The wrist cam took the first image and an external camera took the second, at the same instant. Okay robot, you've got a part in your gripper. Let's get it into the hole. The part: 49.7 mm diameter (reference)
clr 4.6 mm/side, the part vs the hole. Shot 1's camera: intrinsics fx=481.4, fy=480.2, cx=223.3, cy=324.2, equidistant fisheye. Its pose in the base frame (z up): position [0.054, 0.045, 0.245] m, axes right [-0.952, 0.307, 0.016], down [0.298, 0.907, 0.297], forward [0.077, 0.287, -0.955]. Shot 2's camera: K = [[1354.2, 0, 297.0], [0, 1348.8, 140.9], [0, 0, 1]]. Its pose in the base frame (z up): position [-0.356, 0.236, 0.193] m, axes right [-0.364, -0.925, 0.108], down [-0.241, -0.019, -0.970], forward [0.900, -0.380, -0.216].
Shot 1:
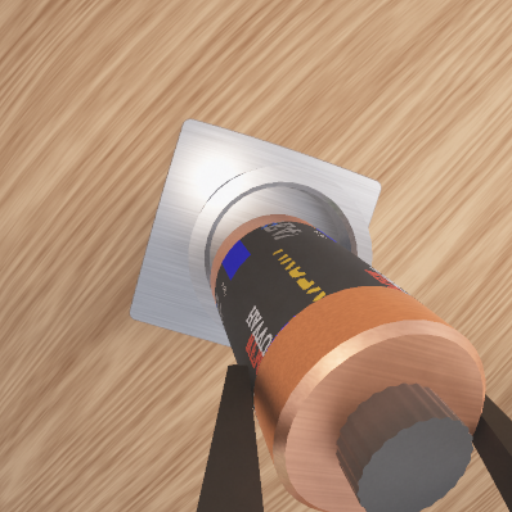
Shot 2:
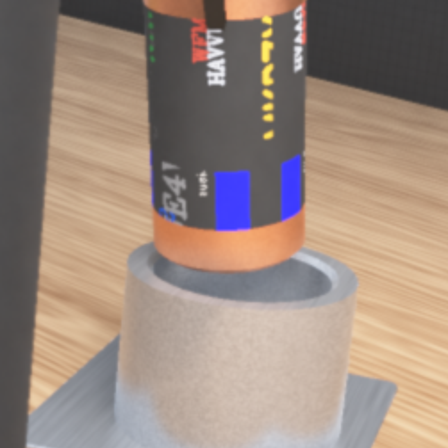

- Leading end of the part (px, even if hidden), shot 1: (273, 275)
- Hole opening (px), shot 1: (282, 259)
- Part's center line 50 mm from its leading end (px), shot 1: (313, 328)
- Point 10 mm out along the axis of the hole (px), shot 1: (286, 264)
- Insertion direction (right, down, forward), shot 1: [-0.02, -0.30, 0.95]
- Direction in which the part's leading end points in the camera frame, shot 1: [-0.15, -0.40, 0.90]
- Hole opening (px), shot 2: (243, 269)
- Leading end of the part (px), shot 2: (229, 242)
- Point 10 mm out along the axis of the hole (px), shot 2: (246, 240)
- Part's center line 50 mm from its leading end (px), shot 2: (226, 99)
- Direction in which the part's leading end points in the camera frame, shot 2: [0.00, 0.94, 0.35]
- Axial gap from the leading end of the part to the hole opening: 7.2 mm
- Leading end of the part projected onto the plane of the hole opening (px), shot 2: (227, 263)
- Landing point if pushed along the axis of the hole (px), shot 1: (271, 272)

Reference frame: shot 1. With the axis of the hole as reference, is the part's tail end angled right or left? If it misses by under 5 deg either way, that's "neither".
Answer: Right

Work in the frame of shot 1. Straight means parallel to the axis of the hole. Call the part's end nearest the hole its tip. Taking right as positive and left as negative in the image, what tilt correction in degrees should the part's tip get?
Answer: 8°

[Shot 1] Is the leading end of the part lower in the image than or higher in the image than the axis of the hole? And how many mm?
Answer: Lower, 5.1 mm

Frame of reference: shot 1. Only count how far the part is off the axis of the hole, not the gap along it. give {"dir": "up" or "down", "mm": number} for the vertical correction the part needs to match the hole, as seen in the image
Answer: {"dir": "up", "mm": 5.1}

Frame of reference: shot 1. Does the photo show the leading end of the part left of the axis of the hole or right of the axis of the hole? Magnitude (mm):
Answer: Left, 4.6 mm

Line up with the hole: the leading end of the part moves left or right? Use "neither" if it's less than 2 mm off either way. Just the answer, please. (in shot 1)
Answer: Right

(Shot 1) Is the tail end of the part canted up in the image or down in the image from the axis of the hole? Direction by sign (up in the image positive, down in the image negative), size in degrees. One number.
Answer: -7

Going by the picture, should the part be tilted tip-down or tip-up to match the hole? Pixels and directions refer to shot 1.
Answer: tip-down
